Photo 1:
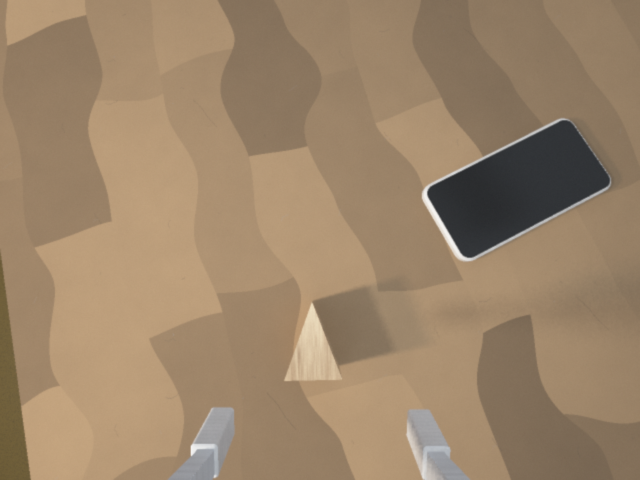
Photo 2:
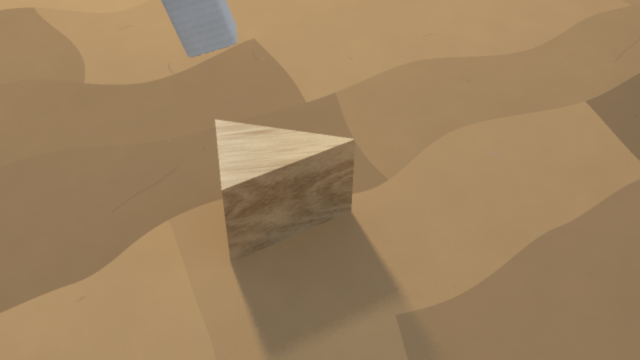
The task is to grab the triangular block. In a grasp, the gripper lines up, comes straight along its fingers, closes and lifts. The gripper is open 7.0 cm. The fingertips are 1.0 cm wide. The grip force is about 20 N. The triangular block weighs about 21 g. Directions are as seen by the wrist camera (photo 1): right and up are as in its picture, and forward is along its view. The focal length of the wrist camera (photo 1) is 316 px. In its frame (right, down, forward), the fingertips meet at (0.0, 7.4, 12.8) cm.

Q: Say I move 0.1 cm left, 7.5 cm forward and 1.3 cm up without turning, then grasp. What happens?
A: A finger catches its edge, and pushes it aside.

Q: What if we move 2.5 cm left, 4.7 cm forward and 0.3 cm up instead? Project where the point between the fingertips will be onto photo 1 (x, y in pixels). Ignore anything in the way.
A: (274, 368)
